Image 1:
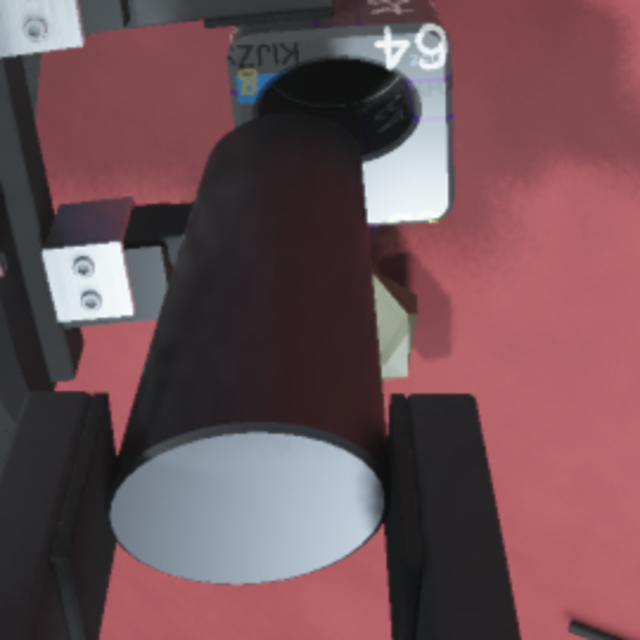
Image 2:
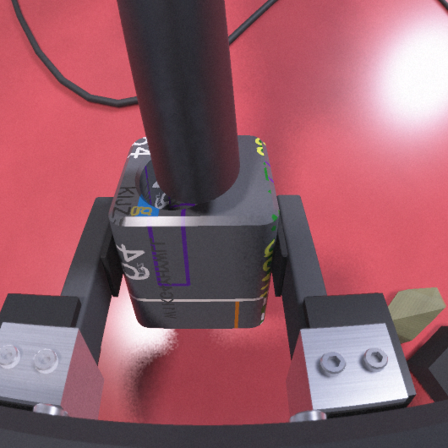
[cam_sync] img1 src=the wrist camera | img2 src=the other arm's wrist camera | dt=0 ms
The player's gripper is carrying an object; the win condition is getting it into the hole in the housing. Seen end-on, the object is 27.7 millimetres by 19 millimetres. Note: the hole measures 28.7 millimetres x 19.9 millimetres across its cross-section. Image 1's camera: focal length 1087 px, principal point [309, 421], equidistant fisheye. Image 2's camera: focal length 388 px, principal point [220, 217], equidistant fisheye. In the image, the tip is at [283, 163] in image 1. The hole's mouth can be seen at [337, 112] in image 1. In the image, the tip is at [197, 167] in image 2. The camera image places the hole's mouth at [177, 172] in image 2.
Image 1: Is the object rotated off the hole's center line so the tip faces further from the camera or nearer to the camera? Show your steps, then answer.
Tip at [283, 163]
50 mm back along its center line: [270, 281]
If it were straight, that would be at [275, 312]
The difference has a component of 30.4 px nearer to the camera
At about 6.29 px/mm, that's 30.4 / 6.29 = 4.8 mm
Its tail end leans asin(4.8 / 50) = 6° that way, so its tip points further from the camera
Final answer: further

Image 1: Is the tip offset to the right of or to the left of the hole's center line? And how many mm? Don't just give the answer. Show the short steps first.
Tip at [283, 163], hole at [337, 112]
Gap along the axis ≈ 8.2 mm
Pushed straight in, it lands at [284, 145]
Its miss has a component of 52.6 px to the left
Scale that way ≈ 5.52 px/mm
Offset = 52.6 / 5.52 = 9.5 mm
Final answer: 9.5 mm left

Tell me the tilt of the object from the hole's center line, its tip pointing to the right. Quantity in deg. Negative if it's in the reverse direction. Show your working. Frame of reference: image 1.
Tip at [283, 163]
50 mm back along its center line: [270, 281]
If it were straight, that would be at [275, 312]
The difference has a component of 4.6 px to the left
At about 7.36 px/mm, that's 4.6 / 7.36 = 0.6 mm
Its tail end leans asin(0.6 / 50) = 1° that way, so its tip points to the right
Final answer: 1

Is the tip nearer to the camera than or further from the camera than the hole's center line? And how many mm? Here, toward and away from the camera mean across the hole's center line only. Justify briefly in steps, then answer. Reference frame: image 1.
Image 1: tip at [283, 163], hole at [337, 112]
Image 2: tip at [197, 167], hole at [177, 172]
Let g be the gap along the axis, d the offset away from image 1's camera, and s the offset to the right in image 1
s ≈ -9.5 mm
In image 1 it looks 8.6 mm out along the axis: 0.37 g + 0.93 d + 0.06 s = 8.6
In image 2 it looks 0.8 mm out along the axis: 0.83 g - 0.11 d + 0.54 s = 0.8
Solving: g = 8.0 mm, d = 6.7 mm
Final answer: 6.7 mm further

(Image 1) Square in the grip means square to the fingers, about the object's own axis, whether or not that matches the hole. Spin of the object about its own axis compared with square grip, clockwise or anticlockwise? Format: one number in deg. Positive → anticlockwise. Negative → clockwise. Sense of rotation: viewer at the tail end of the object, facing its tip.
10

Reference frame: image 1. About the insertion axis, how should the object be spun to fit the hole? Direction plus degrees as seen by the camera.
CW 5°
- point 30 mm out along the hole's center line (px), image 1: [341, 181]
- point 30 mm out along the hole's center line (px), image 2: [169, 60]
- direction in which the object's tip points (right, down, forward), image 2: [0.10, 0.75, 0.65]
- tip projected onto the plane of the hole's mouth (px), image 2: [198, 195]

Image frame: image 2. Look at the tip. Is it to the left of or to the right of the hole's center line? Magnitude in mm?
4.8 mm right
